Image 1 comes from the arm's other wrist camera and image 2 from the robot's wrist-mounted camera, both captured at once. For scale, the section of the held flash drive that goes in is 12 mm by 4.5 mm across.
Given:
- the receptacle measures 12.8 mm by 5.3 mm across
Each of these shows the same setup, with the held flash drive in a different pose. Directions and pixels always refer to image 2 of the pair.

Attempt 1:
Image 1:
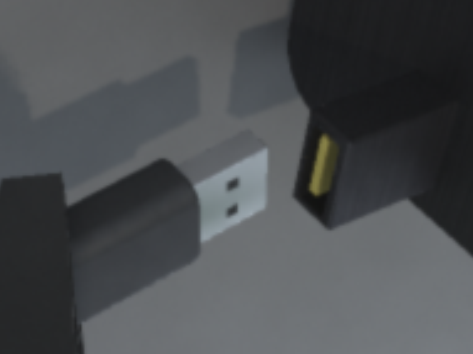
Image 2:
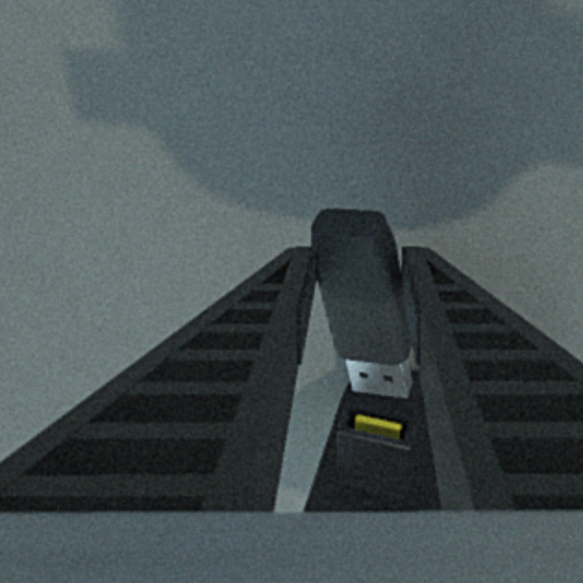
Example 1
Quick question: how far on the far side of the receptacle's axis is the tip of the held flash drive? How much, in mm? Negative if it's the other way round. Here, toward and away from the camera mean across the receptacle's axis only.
+4
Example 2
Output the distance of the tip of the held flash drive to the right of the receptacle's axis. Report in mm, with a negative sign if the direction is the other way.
+1
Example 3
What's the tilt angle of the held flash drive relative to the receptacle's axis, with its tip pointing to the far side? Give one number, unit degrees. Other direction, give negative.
-1
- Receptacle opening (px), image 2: (377, 423)
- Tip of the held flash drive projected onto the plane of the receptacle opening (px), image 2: (382, 406)
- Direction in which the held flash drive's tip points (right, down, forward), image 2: [0.15, 0.83, 0.54]
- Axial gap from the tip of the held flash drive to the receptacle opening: 7 mm

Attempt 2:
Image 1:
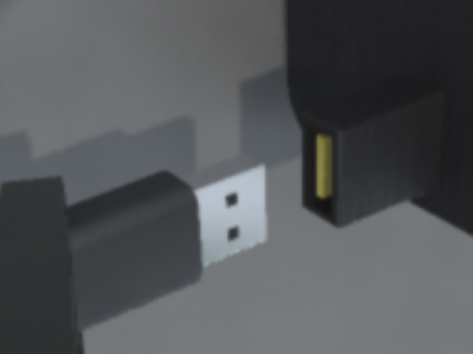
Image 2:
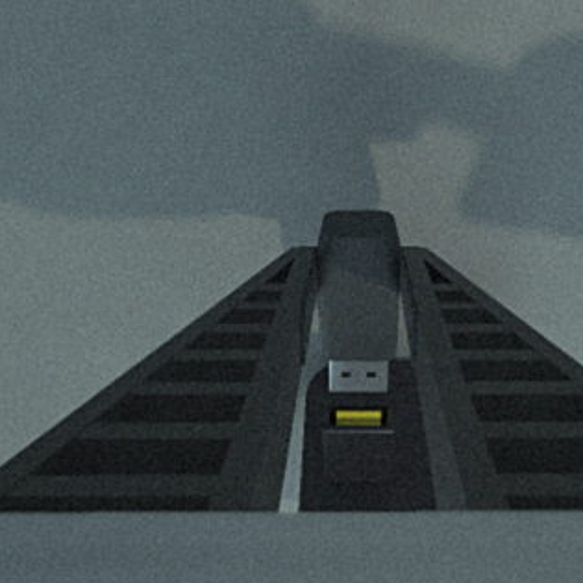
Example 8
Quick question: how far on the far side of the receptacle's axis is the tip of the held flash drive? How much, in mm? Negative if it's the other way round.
0
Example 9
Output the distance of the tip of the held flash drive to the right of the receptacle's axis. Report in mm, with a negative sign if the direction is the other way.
0
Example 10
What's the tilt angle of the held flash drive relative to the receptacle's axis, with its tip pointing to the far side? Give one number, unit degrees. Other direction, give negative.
0
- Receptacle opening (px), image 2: (358, 415)
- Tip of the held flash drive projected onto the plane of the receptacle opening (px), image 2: (358, 415)
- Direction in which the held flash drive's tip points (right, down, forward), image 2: [-0.01, 0.82, 0.57]
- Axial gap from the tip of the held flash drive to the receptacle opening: 11 mm
